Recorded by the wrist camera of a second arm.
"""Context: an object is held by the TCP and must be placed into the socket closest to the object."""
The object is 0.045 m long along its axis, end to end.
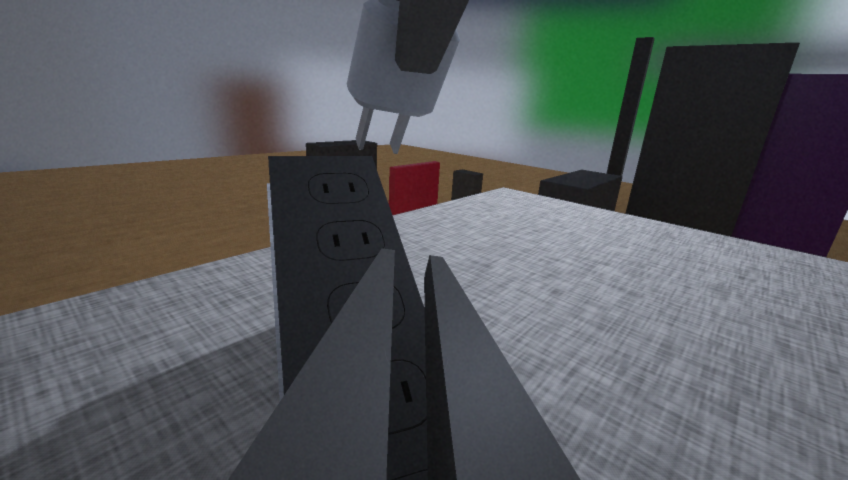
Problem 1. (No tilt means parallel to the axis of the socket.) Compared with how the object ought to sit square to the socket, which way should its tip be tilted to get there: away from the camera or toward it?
Away from the camera
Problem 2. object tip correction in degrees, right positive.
7
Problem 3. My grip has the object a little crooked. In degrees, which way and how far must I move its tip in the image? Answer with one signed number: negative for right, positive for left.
-7°
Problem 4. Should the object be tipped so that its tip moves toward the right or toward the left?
Its tip should move toward the right.
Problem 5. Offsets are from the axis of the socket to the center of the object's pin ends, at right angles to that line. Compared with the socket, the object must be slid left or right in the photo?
Left
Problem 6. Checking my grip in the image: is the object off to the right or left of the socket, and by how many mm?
Right, 5.3 mm
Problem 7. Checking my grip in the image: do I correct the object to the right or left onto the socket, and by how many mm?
Left, 5.3 mm
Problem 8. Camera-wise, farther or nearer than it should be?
Farther
